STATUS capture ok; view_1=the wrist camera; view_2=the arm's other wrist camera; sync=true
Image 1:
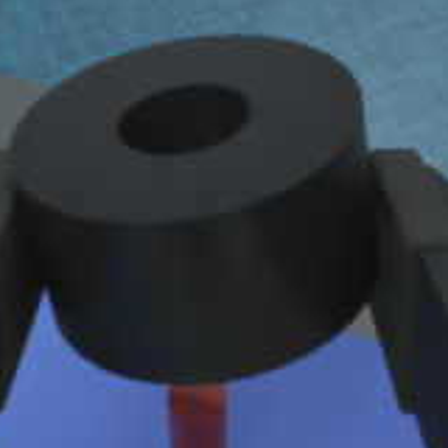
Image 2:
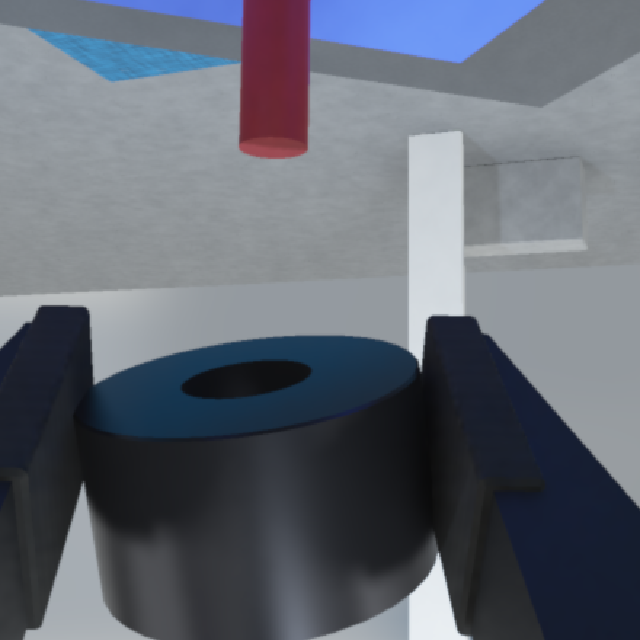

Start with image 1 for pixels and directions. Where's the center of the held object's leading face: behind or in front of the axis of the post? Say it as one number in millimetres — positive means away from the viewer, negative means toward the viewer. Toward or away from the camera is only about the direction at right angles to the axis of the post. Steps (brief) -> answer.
Image 1: leading end at (214, 273), post at (196, 394)
Image 2: leading end at (246, 378), post at (273, 148)
Let g be the gap along the axis, d the offset away from image 1's camera, and s the offset to the right in image 1
s ≈ 2.3 mm
In image 1 it looks 13.2 mm out along the axis: 0.47 g + 0.88 d - 0.01 s = 13.2
In image 2 it looks 24.3 mm out along the axis: 0.95 g + 0.3 d = 24.3
Solving: g = 25.1 mm, d = 1.6 mm
So: 1.6

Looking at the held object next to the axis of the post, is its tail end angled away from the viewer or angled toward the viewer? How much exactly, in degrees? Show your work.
If it were straight, the held object would be seen about 33° from end-on
It's seen about 53° from end-on
Its tail end leans 53 - 33 = 20° away from the viewer, so its leading end points toward the viewer
So: 20 deg away

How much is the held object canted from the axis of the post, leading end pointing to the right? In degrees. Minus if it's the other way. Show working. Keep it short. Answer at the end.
Leading end at (214, 273)
20 mm back along its center line: (184, 119)
If it were straight, that would be at (213, 161)
The difference has a component of 29.0 px to the left
At about 9.92 px/mm, that's 29.0 / 9.92 = 2.9 mm
Its tail end leans asin(2.9 / 20) = 8° that way, so its leading end points to the right
So: 8

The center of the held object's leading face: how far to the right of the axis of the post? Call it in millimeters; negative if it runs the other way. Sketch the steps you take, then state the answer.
Leading end at (214, 273), post at (196, 394)
Gap along the axis ≈ 24.9 mm
Pushed straight on, it lands at (214, 381)
Its miss has a component of 18.1 px to the right
Scale that way ≈ 7.92 px/mm
Offset = 18.1 / 7.92 = 2.3 mm
So: 2.3

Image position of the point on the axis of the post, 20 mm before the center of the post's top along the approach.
(194, 310)

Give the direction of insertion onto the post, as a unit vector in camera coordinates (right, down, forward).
[0.02, 0.63, 0.78]

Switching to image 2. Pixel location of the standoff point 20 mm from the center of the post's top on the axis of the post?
(268, 330)

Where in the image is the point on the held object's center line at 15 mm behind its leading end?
(264, 510)

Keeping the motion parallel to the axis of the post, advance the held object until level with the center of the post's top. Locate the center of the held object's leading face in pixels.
(252, 152)

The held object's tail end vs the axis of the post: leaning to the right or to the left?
right

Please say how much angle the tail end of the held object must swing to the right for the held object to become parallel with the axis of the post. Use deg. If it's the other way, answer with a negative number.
-9

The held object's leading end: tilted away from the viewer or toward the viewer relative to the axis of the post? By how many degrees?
19 deg toward

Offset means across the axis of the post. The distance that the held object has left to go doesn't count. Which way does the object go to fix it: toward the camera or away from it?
Toward the camera, 1.8 mm.
